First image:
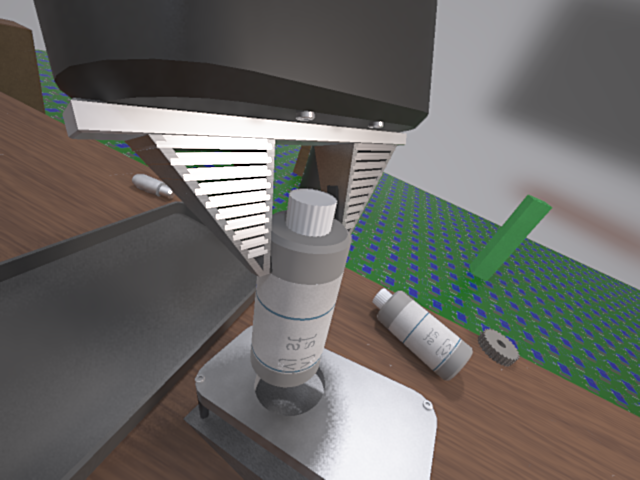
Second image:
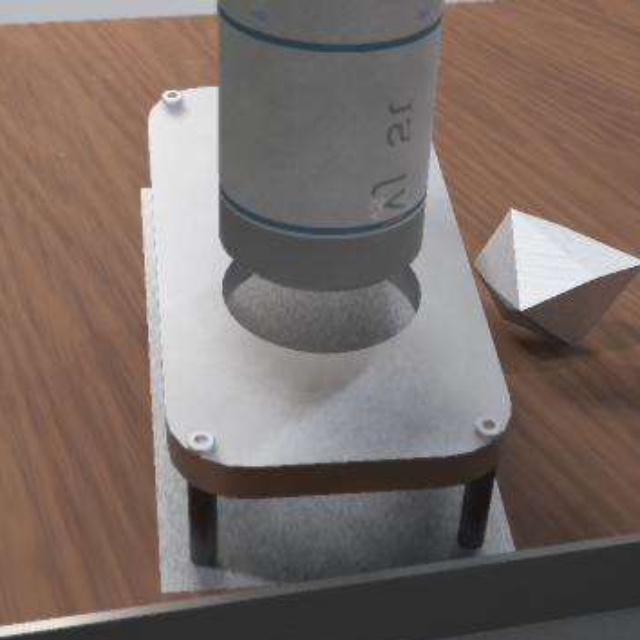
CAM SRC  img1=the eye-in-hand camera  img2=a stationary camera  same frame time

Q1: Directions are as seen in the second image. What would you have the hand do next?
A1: Swing the held object's tail end 6 degrees nearer to the camera, pivoting on its leading end. Shift the held object 0.6 mm to the right and 4.7 mm further from the camera. Then push it straight in.

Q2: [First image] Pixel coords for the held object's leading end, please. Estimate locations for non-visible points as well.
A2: (285, 357)

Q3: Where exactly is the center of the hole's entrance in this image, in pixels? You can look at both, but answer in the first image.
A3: (290, 381)

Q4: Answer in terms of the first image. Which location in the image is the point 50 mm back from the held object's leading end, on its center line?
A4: (298, 279)

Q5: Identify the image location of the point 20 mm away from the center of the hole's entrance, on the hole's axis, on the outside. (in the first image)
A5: (291, 353)

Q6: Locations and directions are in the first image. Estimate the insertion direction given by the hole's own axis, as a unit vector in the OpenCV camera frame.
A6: [-0.08, 0.91, 0.40]

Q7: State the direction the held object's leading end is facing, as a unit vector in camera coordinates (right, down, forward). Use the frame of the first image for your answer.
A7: [-0.18, 0.87, 0.45]

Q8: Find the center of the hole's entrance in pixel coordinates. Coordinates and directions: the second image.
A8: (321, 288)

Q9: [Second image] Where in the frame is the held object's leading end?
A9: (320, 244)

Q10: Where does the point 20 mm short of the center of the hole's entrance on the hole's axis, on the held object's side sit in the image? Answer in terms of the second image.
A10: (326, 199)

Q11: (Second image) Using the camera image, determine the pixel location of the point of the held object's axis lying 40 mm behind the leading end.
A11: (329, 27)

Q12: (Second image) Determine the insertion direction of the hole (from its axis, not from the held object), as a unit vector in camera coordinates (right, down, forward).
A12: [-0.06, 0.72, 0.69]

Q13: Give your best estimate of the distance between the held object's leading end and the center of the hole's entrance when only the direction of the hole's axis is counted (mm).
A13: 13.6 mm

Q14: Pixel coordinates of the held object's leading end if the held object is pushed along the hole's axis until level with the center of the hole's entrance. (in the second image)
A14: (317, 304)

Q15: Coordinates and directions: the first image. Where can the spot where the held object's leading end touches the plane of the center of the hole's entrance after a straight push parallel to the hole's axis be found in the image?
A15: (284, 375)

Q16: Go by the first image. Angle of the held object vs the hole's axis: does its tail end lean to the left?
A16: No

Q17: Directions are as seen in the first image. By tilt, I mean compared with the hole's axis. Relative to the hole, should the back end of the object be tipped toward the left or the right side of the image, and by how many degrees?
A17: Toward the left side, 5 degrees
